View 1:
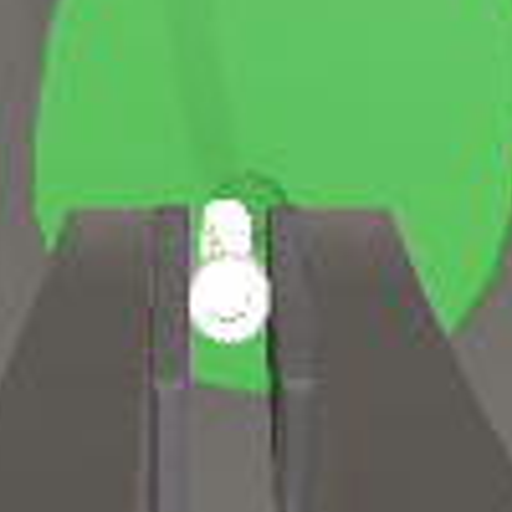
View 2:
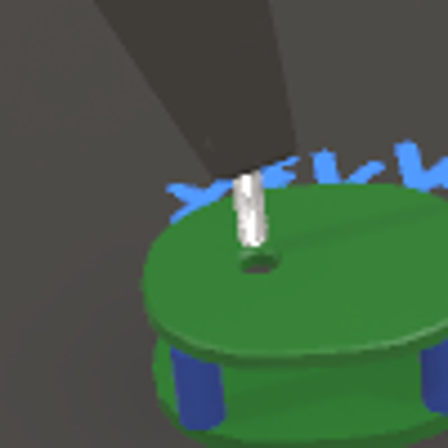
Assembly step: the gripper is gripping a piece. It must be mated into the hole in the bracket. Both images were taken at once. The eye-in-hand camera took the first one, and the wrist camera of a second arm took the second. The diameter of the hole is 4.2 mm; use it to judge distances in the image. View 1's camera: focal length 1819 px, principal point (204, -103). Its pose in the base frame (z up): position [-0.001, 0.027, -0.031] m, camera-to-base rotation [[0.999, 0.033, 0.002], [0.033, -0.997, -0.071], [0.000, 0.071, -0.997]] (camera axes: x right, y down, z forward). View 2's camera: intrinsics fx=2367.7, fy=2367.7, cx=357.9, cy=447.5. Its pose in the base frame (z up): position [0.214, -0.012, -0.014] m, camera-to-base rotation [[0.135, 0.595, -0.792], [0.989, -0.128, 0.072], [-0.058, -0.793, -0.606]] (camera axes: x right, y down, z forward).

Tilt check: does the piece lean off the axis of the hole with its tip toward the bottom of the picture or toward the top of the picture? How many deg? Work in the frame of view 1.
0°

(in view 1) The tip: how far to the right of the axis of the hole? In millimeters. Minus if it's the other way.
-2

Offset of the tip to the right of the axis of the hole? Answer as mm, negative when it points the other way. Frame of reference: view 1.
-2
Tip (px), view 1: (224, 220)
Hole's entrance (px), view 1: (249, 212)
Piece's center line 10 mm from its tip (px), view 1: (226, 261)
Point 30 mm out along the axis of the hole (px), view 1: (264, 358)
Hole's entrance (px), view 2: (257, 260)
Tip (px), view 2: (253, 239)
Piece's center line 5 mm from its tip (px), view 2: (249, 198)
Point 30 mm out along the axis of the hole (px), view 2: (232, 2)
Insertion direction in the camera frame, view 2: [0.06, 0.79, 0.61]
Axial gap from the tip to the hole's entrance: 2 mm
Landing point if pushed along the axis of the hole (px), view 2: (254, 252)
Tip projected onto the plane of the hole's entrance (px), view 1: (224, 213)
